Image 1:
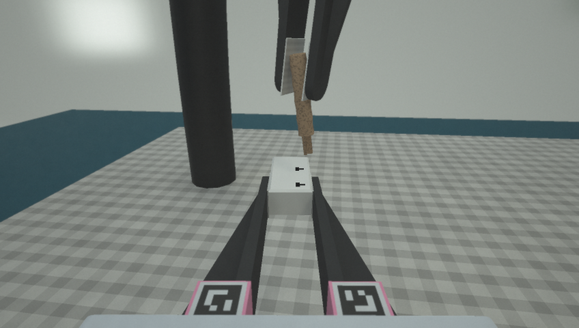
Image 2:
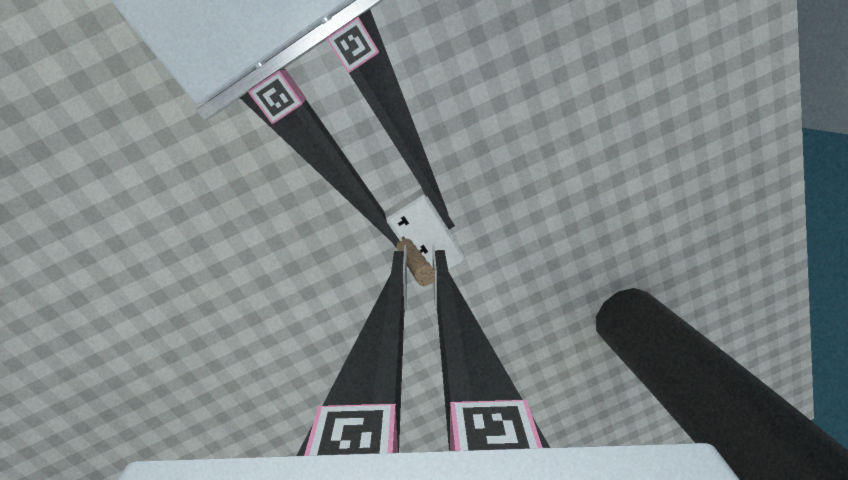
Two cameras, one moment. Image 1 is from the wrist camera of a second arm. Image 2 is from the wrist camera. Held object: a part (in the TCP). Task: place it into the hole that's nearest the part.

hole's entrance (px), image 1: [300, 184]
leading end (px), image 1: [308, 153]
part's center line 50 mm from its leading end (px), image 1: [297, 55]
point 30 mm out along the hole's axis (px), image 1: [301, 133]
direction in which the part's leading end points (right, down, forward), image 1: [0.12, 0.89, 0.43]
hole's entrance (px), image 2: [402, 222]
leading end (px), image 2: [401, 241]
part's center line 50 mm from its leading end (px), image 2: [425, 275]
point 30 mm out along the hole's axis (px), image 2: [407, 240]
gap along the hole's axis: 18 mm
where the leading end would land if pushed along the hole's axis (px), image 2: [399, 231]
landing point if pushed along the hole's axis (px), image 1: [307, 181]
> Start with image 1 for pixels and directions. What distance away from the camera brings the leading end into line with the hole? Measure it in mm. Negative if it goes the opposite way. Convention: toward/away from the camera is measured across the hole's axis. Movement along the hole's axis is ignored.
-3
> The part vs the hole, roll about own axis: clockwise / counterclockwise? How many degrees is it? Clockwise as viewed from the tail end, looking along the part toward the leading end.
Hard to tell from this view: probably between 15° clockwise and 14° counterclockwise. A closer look or another angle would help.
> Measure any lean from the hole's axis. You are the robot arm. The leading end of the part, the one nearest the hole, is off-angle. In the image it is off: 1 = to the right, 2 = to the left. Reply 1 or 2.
1
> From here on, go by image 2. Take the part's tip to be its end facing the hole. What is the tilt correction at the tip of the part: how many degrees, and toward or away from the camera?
2° toward the camera
